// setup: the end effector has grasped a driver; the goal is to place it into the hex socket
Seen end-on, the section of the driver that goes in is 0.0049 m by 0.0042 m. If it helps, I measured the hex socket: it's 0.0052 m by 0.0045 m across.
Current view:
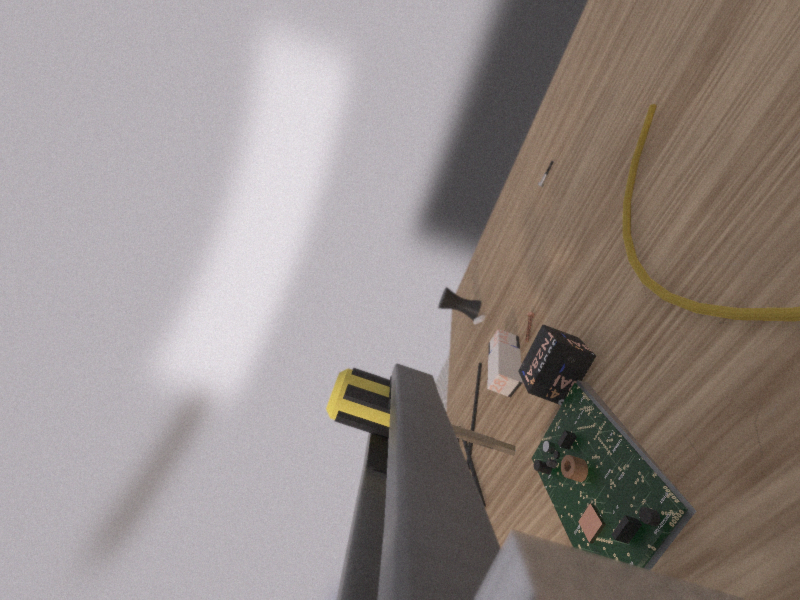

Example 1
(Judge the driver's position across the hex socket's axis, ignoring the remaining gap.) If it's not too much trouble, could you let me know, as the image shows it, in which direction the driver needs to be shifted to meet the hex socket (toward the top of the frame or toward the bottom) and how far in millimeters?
Toward the top of the frame, 0.7 mm
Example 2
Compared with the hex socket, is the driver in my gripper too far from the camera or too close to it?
It's too close to the camera.
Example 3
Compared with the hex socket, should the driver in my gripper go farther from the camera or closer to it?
It should go farther from the camera.
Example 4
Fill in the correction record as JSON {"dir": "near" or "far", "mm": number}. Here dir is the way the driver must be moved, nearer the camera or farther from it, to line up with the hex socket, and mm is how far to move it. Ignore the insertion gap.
{"dir": "far", "mm": 2.7}
